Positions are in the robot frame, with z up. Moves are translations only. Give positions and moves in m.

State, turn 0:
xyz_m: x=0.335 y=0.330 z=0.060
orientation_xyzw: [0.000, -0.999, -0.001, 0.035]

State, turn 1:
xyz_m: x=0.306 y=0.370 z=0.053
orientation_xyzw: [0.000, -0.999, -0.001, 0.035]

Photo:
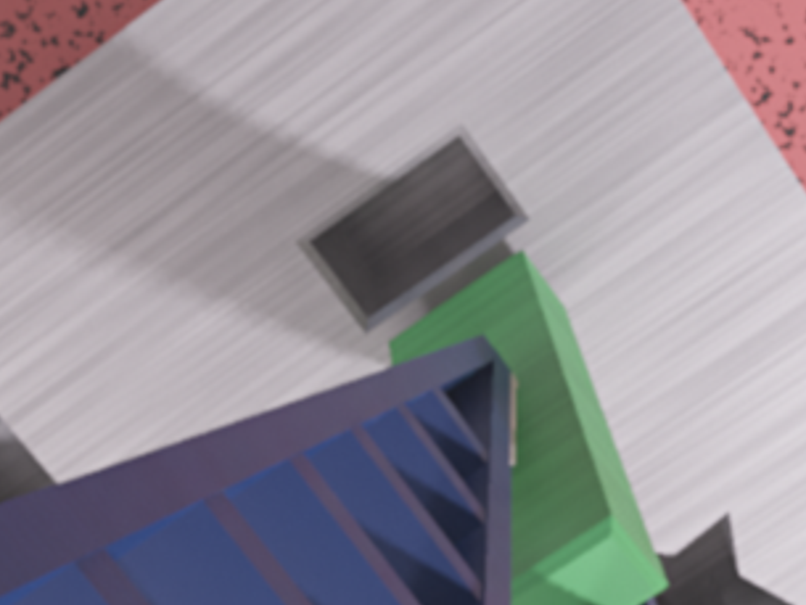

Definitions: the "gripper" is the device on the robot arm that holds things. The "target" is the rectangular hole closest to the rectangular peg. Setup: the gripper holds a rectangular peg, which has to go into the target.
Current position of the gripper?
x=0.306 y=0.370 z=0.053
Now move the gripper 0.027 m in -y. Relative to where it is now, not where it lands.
x=0.000 y=-0.027 z=0.000
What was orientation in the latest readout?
[0.000, -0.999, -0.001, 0.035]
